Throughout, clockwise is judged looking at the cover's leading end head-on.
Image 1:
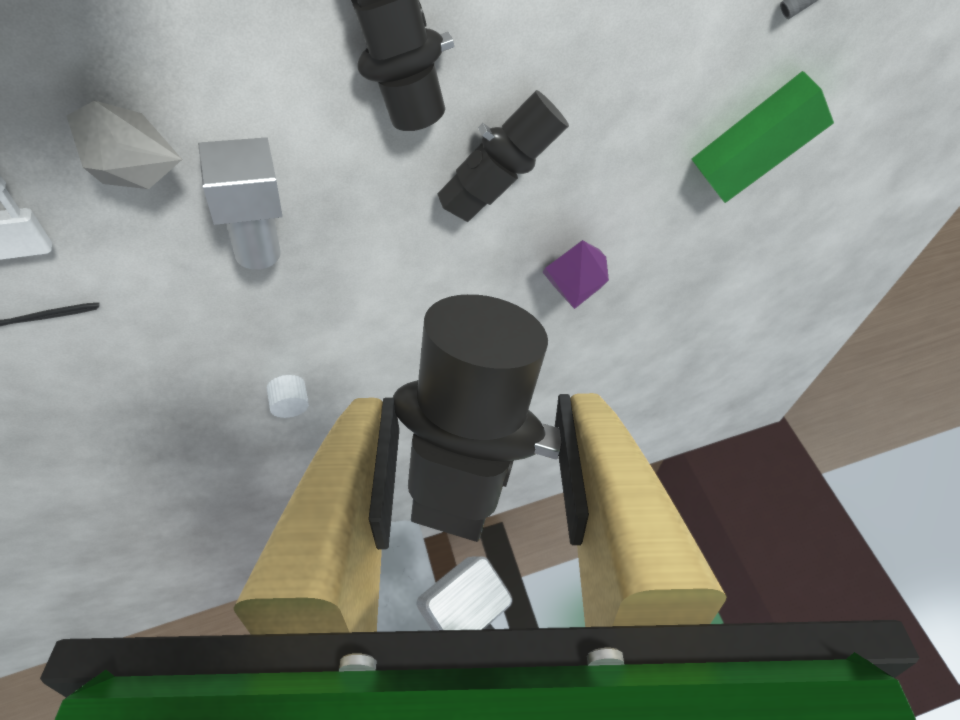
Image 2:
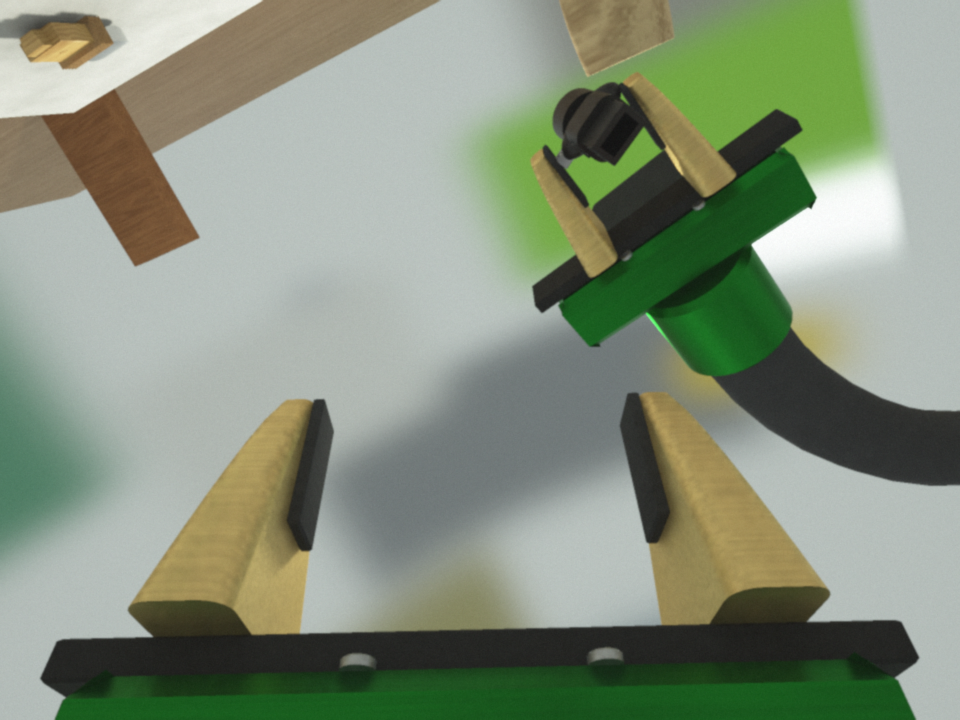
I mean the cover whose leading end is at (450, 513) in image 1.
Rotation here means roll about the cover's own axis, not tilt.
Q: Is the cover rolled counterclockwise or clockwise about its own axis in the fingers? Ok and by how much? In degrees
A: Counterclockwise, 16 deg
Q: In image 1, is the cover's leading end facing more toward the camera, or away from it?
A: Away
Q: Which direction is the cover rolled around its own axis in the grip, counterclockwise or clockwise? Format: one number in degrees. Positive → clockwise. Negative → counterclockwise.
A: -16
